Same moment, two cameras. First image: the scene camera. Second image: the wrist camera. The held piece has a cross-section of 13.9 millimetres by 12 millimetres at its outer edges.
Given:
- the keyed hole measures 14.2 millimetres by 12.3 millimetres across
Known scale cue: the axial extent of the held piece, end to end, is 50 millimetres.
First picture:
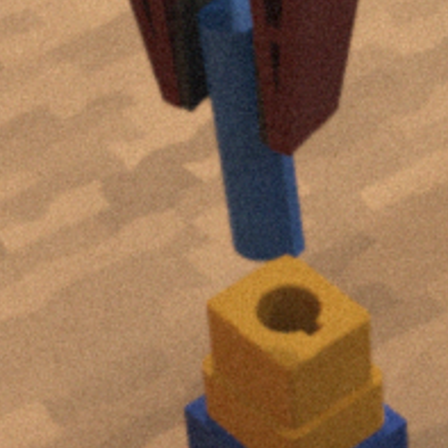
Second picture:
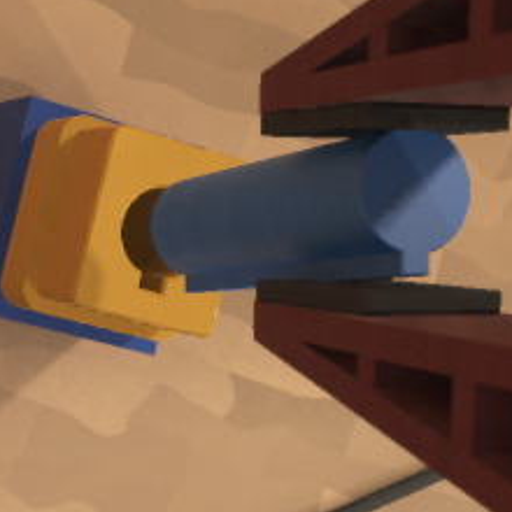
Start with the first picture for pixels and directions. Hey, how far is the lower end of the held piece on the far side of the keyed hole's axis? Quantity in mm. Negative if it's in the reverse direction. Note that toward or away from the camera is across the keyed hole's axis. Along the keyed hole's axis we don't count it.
-2

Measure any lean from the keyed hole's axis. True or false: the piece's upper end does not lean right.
true

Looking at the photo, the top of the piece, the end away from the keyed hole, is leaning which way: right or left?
left

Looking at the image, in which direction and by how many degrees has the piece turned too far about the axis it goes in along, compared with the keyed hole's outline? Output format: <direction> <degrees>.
counterclockwise 14.1

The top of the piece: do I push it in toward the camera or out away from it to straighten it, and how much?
In toward the camera, 4.3 degrees

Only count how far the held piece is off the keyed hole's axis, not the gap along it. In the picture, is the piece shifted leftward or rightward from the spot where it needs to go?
It's shifted leftward.

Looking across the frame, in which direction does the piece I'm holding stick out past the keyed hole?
To the left.
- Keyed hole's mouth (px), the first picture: (287, 308)
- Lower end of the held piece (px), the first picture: (265, 240)
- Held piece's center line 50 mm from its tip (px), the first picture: (232, 14)
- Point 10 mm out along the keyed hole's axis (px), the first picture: (285, 270)
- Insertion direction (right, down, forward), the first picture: [-0.02, 0.73, 0.68]
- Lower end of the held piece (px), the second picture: (194, 227)
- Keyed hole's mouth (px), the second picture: (164, 232)
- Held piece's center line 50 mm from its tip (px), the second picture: (414, 189)
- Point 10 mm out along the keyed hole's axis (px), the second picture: (192, 234)
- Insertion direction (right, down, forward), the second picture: [-0.32, -0.13, 0.94]
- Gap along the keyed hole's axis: 20 mm
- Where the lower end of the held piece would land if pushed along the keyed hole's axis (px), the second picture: (137, 225)
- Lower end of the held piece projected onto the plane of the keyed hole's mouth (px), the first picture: (271, 318)

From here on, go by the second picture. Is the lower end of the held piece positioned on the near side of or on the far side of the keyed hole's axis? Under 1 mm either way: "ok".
Near side
